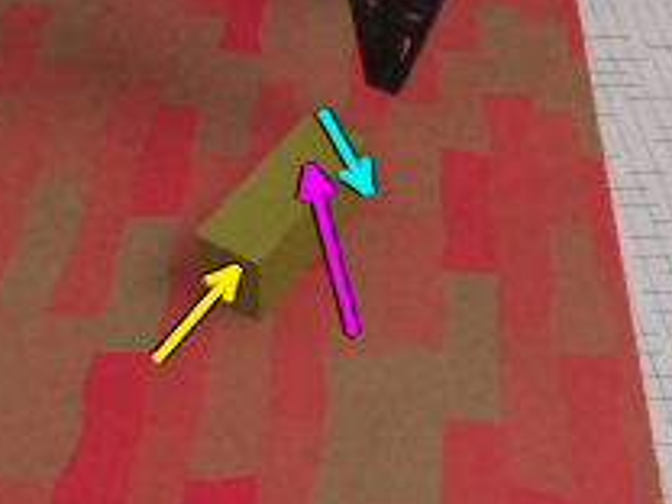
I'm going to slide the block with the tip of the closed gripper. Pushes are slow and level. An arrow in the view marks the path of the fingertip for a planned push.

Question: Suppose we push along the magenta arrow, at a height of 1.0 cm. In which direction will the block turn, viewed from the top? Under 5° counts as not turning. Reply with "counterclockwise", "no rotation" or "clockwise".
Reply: counterclockwise
